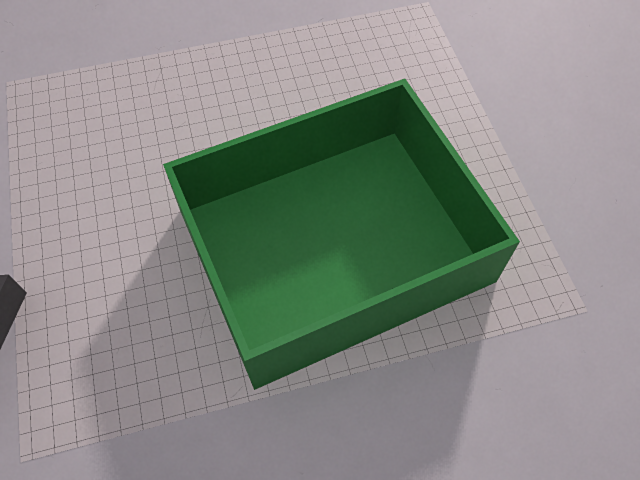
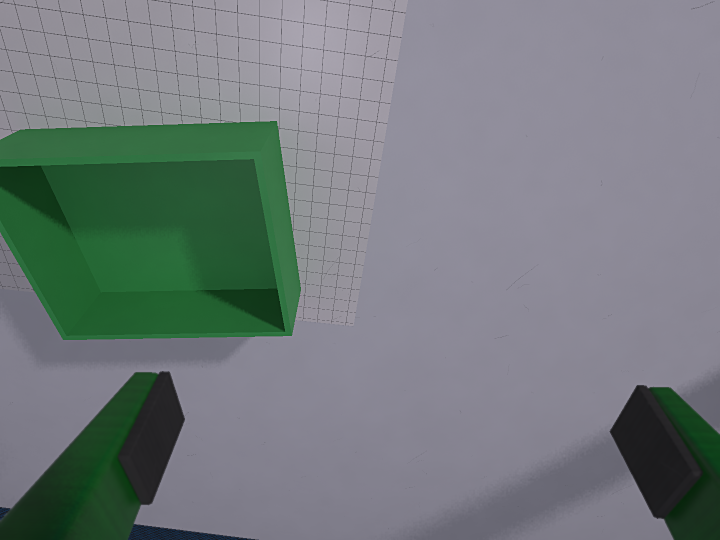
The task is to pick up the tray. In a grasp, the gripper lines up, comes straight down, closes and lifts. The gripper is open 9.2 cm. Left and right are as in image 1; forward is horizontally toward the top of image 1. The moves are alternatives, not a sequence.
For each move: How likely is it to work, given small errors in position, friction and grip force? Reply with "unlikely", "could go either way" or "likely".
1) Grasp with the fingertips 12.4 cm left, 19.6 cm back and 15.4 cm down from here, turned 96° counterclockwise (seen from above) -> unlikely
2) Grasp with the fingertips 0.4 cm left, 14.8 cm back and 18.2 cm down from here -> unlikely
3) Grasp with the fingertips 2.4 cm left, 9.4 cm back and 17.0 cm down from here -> likely
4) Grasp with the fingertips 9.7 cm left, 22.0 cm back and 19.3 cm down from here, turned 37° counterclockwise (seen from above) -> unlikely
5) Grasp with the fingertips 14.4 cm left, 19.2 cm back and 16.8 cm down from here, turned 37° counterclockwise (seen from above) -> likely
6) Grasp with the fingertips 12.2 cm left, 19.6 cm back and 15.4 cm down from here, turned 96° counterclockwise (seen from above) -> unlikely
